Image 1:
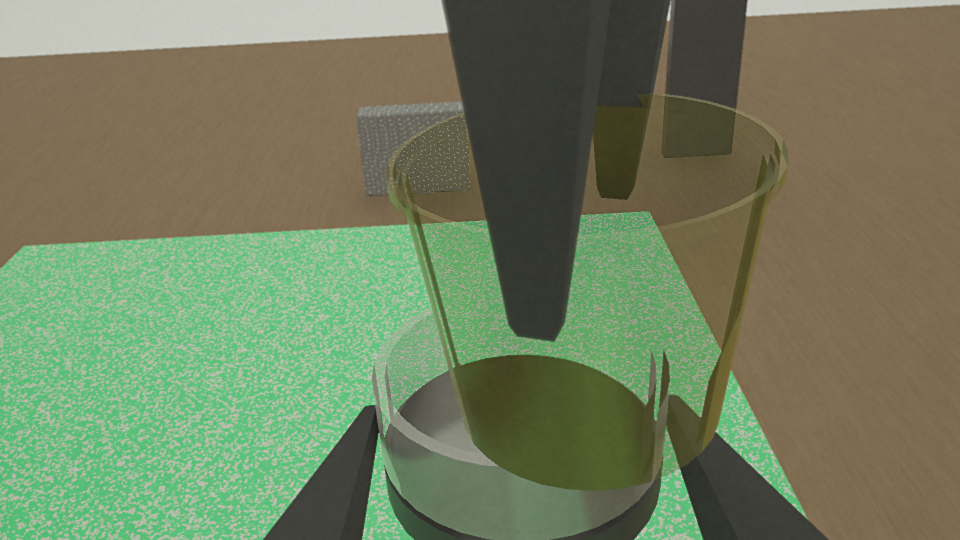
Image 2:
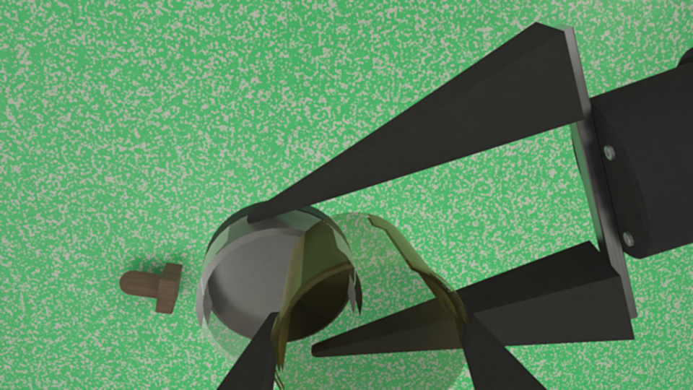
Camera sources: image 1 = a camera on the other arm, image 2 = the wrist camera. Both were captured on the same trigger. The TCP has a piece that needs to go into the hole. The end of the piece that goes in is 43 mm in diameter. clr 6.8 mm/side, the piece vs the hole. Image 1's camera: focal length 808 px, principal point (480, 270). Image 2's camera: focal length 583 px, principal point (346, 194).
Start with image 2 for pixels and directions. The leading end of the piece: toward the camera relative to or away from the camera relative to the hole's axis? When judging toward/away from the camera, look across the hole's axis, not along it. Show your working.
Image 2: leading end at (350, 269), hole at (280, 304)
Image 1: leading end at (588, 398), hole at (519, 363)
Let g be the gap along the axis, d the offset away from image 2's camera, and s the offset to the right in image 2
s ≈ 26.7 mm
In image 2 it looks -10.5 mm out along the axis: 0.51 g + 0.86 d - 0.1 s = -10.5
In image 1 it looks -6.3 mm out along the axis: 0.8 g + 0.13 d - 0.58 s = -6.3
Solving: g = 14.3 mm, d = -17.6 mm
=> Toward
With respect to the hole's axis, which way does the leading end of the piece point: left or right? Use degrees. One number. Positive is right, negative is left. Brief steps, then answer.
Leading end at (350, 269)
30 mm back along its center line: (363, 319)
If it were straight, that would be at (364, 315)
The difference has a component of 0.8 px left
At about 3.37 px/mm, that's 0.8 / 3.37 = 0.2 mm
Its back end leans asin(0.2 / 30) = 0° that way
=> 0
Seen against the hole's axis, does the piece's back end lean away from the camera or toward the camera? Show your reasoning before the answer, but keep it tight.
Leading end at (350, 269)
30 mm back along its center line: (363, 319)
If it were straight, that would be at (364, 315)
The difference has a component of 3.8 px away from the camera
At about 2.91 px/mm, that's 3.8 / 2.91 = 1.3 mm
Its back end leans asin(1.3 / 30) = 2° that way, so its leading end points toward the camera
=> Away
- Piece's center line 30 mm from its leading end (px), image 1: (583, 240)
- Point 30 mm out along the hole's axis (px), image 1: (515, 236)
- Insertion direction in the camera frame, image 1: [0.05, 0.87, 0.50]
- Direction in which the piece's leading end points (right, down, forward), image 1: [0.09, 0.87, 0.48]
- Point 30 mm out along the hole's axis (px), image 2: (282, 351)
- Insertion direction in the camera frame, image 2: [-0.12, -0.34, 0.93]
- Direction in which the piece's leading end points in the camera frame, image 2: [-0.12, -0.38, 0.92]
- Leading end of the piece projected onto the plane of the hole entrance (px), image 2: (345, 251)
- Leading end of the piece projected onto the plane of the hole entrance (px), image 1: (586, 462)
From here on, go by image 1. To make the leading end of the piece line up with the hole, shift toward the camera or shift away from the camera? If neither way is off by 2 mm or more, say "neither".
Away
